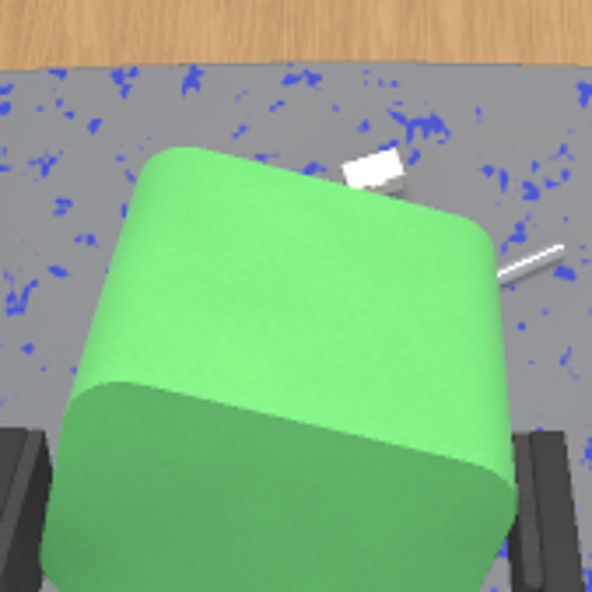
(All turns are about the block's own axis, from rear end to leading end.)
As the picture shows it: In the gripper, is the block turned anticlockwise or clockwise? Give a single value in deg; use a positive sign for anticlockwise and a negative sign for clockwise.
-17
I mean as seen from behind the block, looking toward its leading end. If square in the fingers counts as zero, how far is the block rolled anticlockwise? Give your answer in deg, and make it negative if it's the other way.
-17
